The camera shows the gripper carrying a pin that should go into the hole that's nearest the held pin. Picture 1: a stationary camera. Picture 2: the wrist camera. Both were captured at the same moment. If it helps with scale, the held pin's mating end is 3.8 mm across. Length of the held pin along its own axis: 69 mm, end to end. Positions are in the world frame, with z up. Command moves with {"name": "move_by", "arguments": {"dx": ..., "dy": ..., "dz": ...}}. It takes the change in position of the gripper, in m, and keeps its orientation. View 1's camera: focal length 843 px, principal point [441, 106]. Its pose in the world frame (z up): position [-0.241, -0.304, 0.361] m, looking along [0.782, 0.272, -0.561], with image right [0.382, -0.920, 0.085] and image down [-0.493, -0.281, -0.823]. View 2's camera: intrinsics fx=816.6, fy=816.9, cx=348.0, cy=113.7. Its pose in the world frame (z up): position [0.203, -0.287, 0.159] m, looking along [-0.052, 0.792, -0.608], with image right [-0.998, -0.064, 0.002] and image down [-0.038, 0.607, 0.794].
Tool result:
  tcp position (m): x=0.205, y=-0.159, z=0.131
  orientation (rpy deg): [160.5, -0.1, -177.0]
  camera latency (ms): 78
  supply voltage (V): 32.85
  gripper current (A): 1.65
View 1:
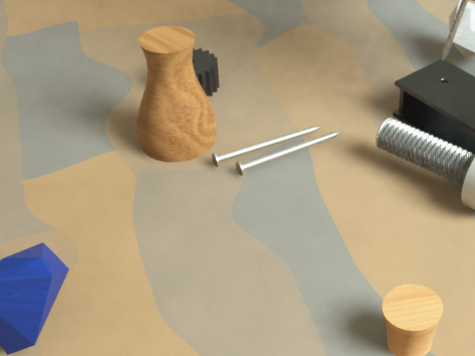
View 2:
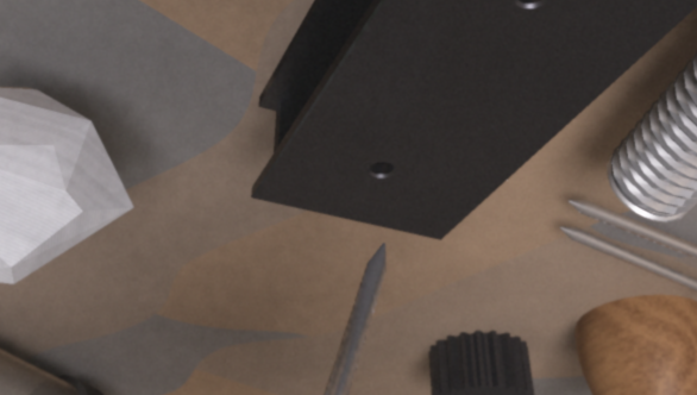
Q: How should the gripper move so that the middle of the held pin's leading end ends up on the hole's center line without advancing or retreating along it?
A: {"name": "move_by", "arguments": {"dx": 0.000, "dy": -0.003, "dz": 0.000}}
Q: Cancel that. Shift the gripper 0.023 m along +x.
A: {"name": "move_by", "arguments": {"dx": 0.023, "dy": 0.000, "dz": 0.000}}
